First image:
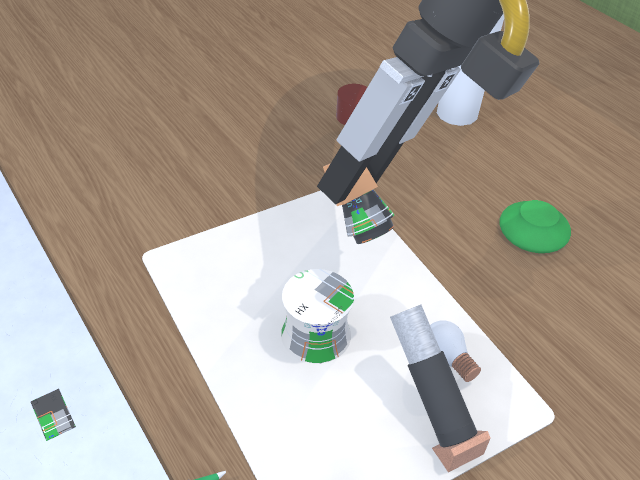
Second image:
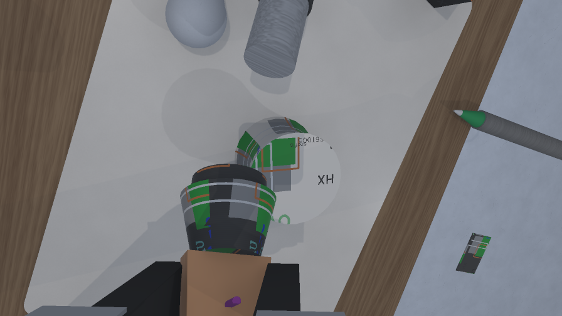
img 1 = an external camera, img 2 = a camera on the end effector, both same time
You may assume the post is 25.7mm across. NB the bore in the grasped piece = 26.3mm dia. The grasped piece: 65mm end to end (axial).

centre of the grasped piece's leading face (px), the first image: x=375, y=235
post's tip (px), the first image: x=405, y=310
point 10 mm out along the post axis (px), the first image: x=400, y=298
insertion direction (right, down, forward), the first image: [0.37, 0.92, -0.13]
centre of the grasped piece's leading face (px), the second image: x=229, y=181
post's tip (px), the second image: x=269, y=62
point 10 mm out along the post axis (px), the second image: x=265, y=79
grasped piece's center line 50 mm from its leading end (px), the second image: x=224, y=303
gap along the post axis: 62 mm
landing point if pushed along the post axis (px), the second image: x=261, y=63
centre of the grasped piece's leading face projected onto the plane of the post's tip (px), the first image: x=406, y=310
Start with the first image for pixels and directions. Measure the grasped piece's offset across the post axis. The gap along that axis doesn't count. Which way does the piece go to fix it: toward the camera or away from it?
Toward the camera, 5 mm.
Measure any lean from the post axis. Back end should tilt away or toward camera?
away
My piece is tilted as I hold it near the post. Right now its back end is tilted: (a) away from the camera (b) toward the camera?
b
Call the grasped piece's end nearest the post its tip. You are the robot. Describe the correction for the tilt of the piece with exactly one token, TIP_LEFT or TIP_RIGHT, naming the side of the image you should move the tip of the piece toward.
TIP_LEFT
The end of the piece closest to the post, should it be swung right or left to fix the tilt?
It should be swung left.
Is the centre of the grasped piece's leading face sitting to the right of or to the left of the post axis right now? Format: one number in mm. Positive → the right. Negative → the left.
+1
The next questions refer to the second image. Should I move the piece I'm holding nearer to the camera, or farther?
I should move it nearer.
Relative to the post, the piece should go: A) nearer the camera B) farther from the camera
A
